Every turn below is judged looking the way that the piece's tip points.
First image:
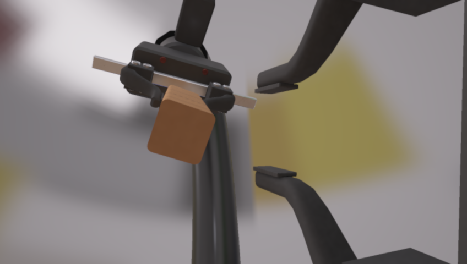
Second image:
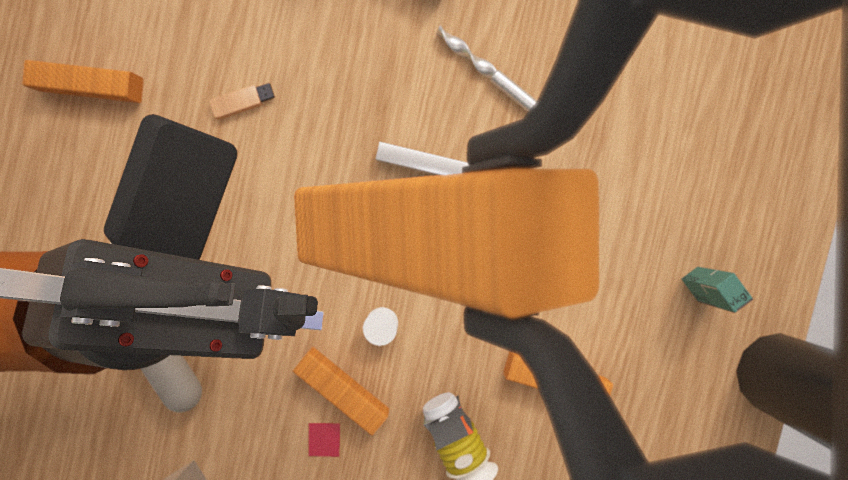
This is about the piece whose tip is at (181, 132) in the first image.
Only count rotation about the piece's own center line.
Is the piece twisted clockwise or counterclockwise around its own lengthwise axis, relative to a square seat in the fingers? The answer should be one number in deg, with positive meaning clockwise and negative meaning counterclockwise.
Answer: -5
